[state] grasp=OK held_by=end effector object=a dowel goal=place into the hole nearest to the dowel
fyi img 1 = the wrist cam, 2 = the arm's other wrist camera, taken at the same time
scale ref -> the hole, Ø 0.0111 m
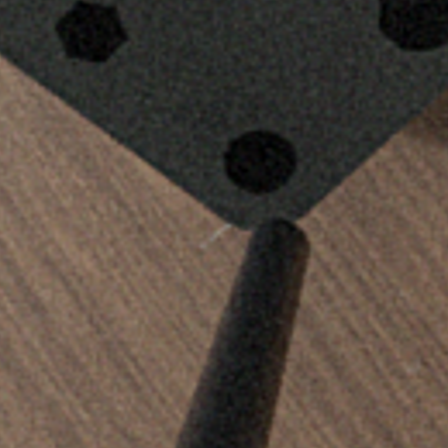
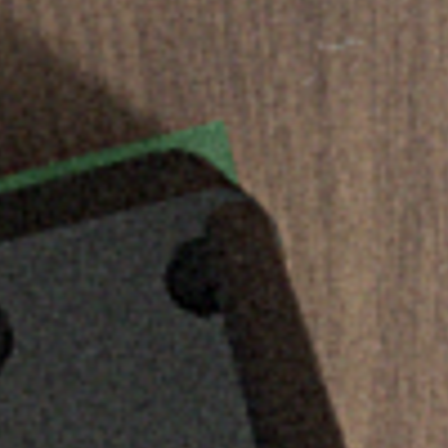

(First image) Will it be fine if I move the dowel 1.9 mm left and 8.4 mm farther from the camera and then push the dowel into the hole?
Not yet. That move goes the wrong way. Swing the dowel's rear end 7° right and 15° farther from the camera, pivoting on its tip. Move the dowel 1.9 mm left and 8.4 mm closer to the camera. Then push it straight in.
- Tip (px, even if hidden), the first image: x=279, y=246
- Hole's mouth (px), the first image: x=260, y=162
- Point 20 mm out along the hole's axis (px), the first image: x=265, y=239
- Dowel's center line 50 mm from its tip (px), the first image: x=234, y=403
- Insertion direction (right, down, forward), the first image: [0.00, -0.61, 0.79]
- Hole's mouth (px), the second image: x=204, y=276
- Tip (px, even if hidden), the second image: x=236, y=229
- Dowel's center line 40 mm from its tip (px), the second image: x=286, y=398
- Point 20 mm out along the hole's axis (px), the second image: x=229, y=309
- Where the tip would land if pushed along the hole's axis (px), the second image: x=223, y=216
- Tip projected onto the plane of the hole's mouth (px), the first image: x=276, y=209
